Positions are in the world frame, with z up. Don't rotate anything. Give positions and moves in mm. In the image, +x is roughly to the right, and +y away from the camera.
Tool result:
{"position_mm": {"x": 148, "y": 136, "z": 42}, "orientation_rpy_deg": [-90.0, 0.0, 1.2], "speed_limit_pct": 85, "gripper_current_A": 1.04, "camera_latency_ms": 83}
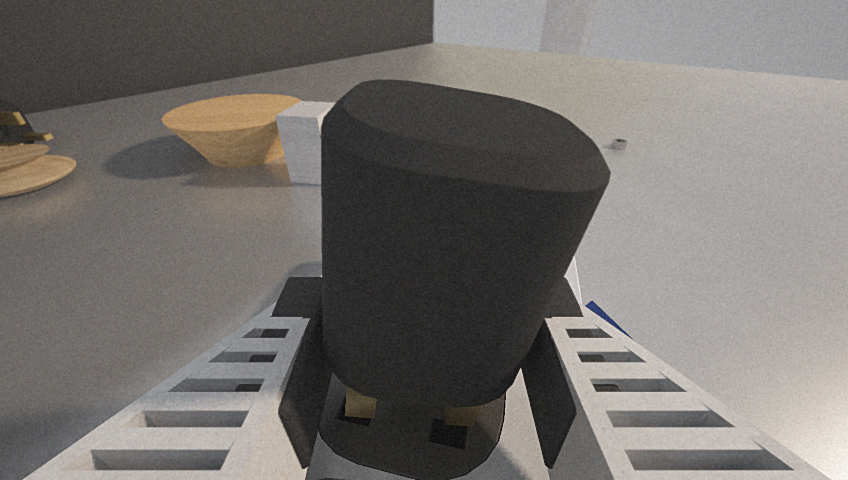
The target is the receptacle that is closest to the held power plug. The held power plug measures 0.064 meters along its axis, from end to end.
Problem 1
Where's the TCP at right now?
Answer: {"x": 148, "y": 136, "z": 42}
